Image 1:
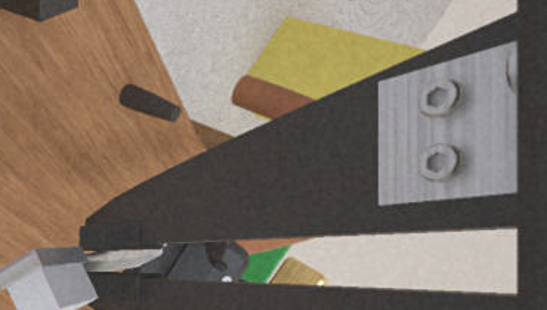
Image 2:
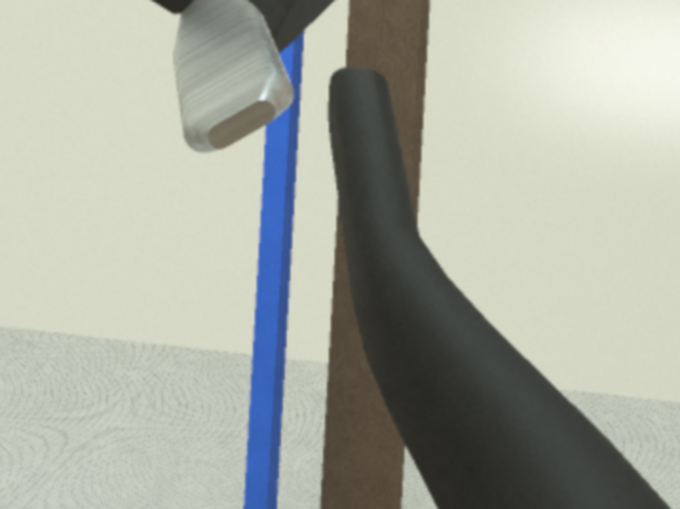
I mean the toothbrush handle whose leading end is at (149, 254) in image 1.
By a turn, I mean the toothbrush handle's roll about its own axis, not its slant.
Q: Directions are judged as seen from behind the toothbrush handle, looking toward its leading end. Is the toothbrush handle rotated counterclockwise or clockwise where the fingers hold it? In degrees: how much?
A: Counterclockwise, 27 degrees
